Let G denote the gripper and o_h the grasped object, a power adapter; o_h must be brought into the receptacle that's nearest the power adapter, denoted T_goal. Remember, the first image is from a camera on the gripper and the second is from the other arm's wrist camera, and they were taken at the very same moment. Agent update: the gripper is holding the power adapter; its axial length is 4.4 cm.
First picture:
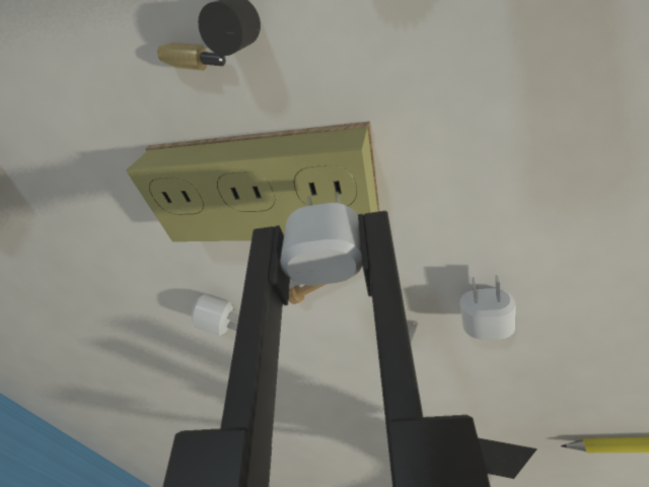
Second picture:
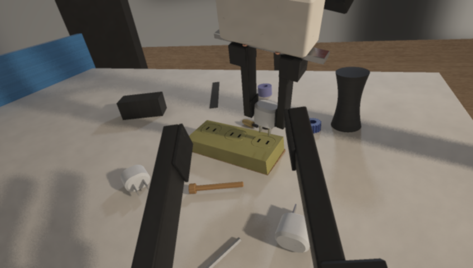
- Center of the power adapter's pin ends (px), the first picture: (323, 199)
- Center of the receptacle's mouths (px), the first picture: (325, 188)
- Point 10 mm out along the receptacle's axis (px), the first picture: (320, 200)
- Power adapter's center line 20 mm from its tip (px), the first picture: (322, 226)
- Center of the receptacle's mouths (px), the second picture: (263, 141)
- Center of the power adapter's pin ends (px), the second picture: (264, 133)
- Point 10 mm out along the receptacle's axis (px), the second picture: (262, 135)
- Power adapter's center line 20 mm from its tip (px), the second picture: (265, 121)
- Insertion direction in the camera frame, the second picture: [0.15, 0.81, 0.57]
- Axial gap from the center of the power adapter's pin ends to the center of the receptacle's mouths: 12.5 mm
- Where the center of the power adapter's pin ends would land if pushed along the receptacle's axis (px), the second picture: (265, 140)
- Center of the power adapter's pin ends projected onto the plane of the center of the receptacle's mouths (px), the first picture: (328, 184)

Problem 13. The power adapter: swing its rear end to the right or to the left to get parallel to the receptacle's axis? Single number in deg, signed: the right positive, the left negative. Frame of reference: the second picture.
-9

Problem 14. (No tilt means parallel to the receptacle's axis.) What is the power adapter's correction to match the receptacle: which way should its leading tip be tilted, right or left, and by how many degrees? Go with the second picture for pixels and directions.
Right, 9 degrees

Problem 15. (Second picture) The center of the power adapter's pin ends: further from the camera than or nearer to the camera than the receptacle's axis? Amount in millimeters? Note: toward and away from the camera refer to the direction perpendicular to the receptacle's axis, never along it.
0.8 mm further

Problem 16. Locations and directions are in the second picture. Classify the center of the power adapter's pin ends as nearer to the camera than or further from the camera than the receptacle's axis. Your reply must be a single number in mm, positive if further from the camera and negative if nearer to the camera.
0.8

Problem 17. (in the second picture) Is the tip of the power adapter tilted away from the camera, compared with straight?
Yes

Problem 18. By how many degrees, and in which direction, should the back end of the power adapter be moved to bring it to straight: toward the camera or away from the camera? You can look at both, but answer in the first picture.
5°, away from the camera

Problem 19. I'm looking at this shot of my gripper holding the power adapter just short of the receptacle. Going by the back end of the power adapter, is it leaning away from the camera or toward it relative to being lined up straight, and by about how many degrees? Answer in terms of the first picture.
Toward the camera, 5°
